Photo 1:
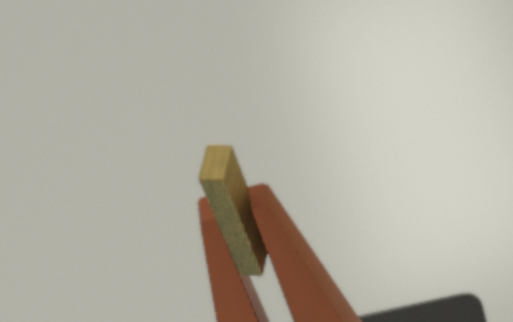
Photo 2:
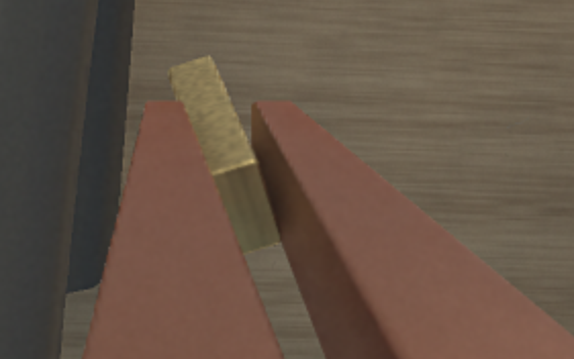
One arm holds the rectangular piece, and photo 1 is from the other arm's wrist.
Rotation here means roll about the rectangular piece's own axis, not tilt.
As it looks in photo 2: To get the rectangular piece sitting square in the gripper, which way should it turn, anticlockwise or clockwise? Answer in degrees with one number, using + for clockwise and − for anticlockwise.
18
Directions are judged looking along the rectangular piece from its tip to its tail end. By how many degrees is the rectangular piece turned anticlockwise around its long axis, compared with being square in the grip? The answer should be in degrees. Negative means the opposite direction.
-18
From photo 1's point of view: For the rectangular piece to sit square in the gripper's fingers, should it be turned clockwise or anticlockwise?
Anticlockwise
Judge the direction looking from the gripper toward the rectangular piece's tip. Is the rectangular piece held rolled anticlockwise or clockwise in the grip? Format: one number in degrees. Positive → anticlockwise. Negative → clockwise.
18
